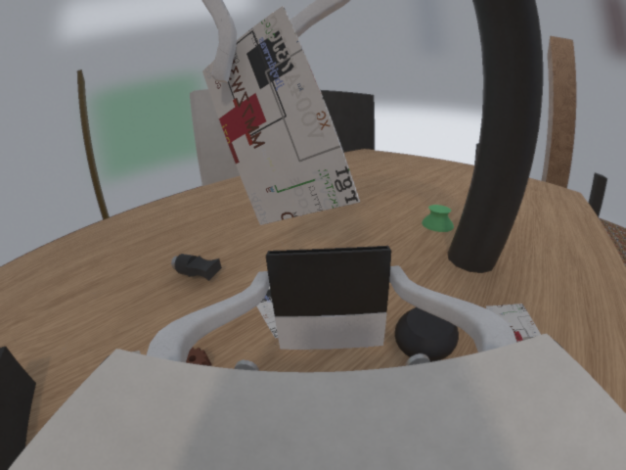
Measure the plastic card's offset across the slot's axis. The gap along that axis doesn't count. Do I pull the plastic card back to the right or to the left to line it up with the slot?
right
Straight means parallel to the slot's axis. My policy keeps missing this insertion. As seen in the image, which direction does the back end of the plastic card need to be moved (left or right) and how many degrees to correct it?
Right, 17 degrees
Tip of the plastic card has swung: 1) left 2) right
2
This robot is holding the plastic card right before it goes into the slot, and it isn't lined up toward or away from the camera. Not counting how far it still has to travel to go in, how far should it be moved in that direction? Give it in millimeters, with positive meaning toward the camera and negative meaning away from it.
-3.5 mm
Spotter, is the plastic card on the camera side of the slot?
Yes
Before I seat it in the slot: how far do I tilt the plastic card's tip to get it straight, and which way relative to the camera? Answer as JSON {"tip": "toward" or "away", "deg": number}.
{"tip": "away", "deg": 2}
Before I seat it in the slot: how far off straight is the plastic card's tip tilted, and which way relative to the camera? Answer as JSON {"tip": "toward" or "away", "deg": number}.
{"tip": "toward", "deg": 2}
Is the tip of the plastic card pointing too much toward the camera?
Yes
